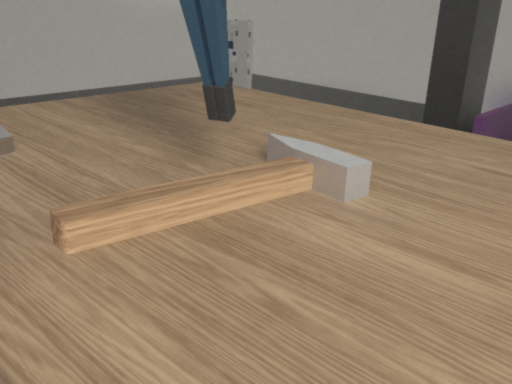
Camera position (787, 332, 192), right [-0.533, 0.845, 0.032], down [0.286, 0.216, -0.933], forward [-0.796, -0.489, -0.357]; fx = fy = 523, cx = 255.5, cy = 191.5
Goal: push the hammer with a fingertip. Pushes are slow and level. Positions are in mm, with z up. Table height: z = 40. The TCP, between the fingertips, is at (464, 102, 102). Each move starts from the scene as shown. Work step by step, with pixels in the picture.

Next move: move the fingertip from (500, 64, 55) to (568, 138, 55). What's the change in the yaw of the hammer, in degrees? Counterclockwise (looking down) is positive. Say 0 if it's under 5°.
Center of mass: (306, 169)
Path: (155, 176) to (171, 230)
Looking along the push, its line passes 125 mm right of the center of mass.
Pushing on the right turns it counterclockwise.
Answer: 23

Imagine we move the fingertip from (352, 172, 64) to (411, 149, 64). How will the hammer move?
Center of mass: (306, 169)
Path: (358, 147) to (305, 158)
The line of the push goes through the center of mass.
That leaves almost no lever to turn it.
Answer: It slides along with almost no turn.

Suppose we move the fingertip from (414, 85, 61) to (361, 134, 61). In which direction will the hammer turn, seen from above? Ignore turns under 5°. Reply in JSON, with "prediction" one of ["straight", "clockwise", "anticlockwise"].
Center of mass: (306, 169)
Path: (239, 148) to (315, 145)
Looking along the push, its line passes 44 mm left of the center of mass.
Pushing on the left turns it clockwise.
Answer: {"prediction": "clockwise"}

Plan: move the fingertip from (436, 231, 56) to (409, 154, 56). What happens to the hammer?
Center of mass: (306, 169)
Path: (390, 198) to (311, 168)
Looking along the push, its line passes 1 mm right of the center of mass.
That leaves almost no lever to turn it.
Answer: It slides along with almost no turn.

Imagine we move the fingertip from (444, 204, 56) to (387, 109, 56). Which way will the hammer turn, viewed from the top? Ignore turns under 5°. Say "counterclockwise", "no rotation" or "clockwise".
Center of mass: (306, 169)
Path: (351, 193) to (277, 152)
Looking along the push, its line passes 2 mm left of the center of mass.
The fingertip meets that side 79° from head-on, so it slides along it, and the force ends up left of the center of mass.
That turns it clockwise.
Answer: clockwise
